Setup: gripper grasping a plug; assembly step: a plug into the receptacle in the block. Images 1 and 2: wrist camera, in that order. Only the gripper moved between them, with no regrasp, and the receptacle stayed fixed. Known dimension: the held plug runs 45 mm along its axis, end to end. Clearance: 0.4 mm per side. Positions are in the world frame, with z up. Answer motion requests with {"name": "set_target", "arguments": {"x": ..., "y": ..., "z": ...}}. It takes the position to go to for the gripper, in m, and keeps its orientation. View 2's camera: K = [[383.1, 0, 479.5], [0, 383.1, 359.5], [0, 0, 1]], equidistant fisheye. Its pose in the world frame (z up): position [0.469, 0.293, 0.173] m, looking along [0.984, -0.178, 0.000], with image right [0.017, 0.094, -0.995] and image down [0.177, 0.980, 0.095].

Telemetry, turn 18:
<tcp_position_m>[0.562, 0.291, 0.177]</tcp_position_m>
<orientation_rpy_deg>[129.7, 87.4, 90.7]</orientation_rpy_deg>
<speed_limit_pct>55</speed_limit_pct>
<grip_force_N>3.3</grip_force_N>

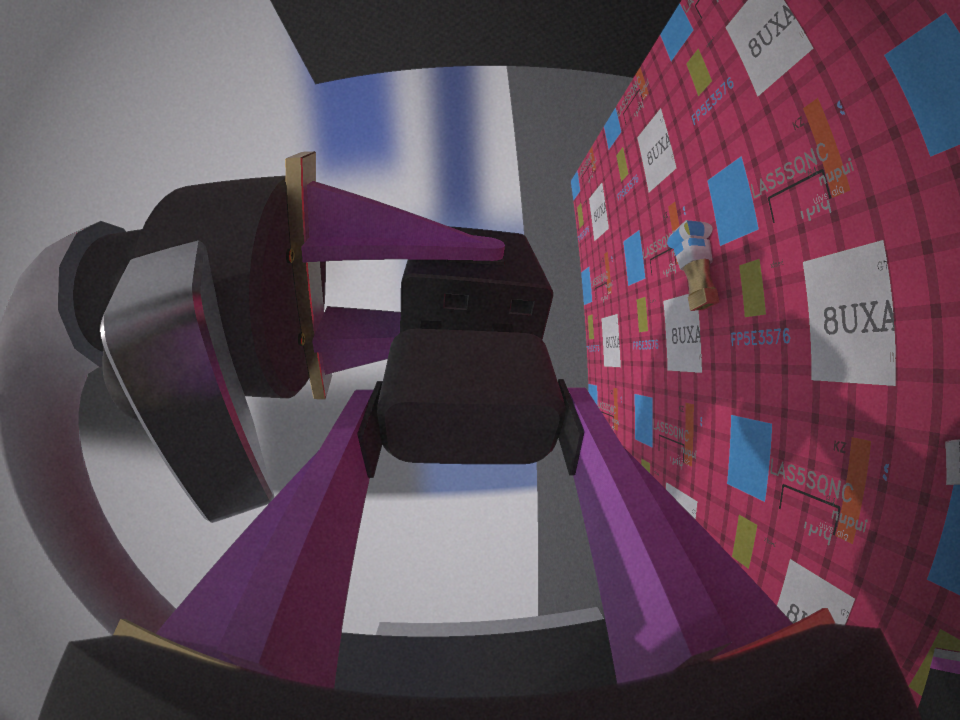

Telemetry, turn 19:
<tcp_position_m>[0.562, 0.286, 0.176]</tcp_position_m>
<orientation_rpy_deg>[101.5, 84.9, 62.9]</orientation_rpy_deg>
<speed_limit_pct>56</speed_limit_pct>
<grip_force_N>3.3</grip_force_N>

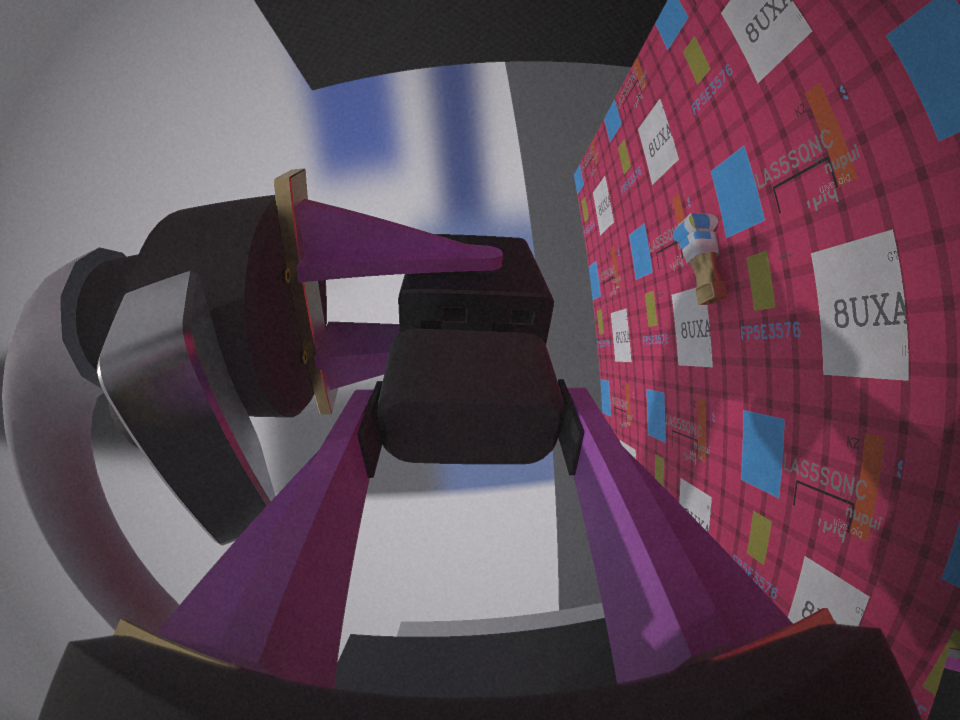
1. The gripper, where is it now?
[0.562, 0.286, 0.176]

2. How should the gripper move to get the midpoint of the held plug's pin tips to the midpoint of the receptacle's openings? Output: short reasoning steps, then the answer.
Now at [0.562, 0.286, 0.176]
Move by [0.003, -0.004, -0.007]
x: 0.562 + 0.003 = 0.565
y: 0.286 - 0.004 = 0.282
z: 0.176 - 0.007 = 0.169
=> {"name": "set_target", "arguments": {"x": 0.565, "y": 0.282, "z": 0.169}}
